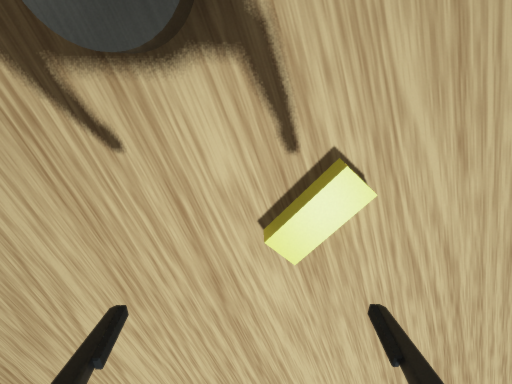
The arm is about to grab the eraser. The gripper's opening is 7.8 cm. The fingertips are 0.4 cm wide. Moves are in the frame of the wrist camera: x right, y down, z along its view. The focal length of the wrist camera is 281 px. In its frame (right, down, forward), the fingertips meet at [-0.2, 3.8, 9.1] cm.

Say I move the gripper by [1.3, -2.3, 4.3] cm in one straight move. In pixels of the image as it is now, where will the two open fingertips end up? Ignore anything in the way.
[195, 222] and [358, 222]

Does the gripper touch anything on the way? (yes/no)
no
